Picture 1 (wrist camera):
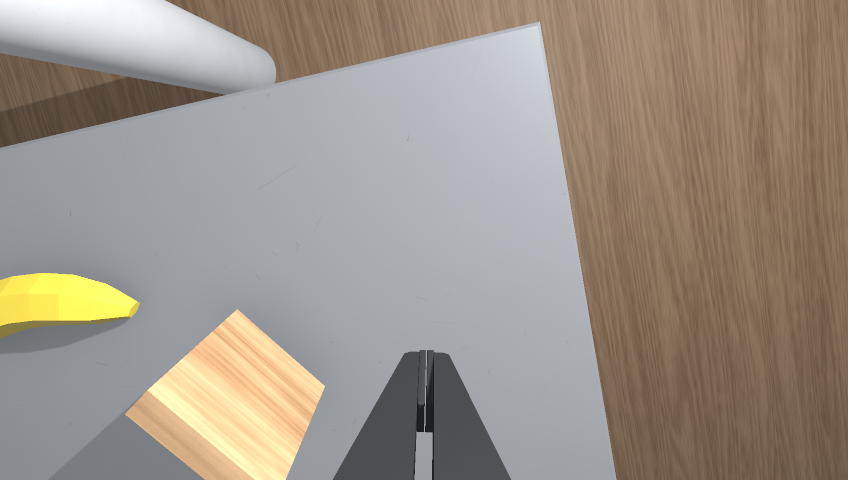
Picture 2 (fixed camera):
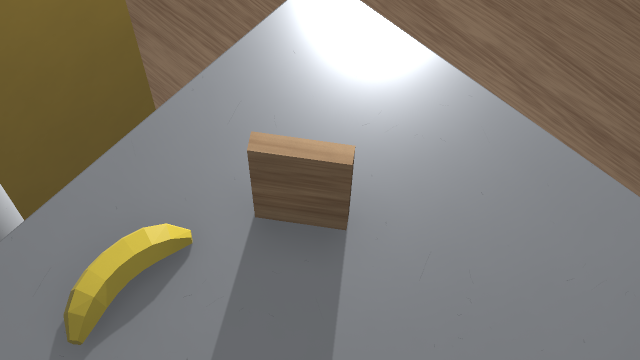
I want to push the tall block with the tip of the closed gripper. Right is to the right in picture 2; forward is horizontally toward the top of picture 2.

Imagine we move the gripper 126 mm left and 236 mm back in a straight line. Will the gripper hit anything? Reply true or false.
false
